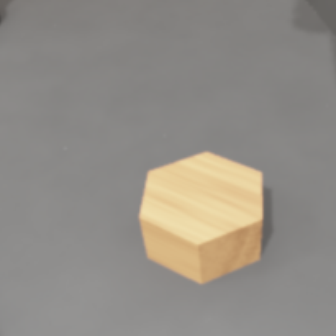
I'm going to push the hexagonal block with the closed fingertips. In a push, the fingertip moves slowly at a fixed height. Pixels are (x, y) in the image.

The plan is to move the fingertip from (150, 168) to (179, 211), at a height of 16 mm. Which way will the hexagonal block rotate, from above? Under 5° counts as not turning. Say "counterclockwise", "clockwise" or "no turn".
counterclockwise
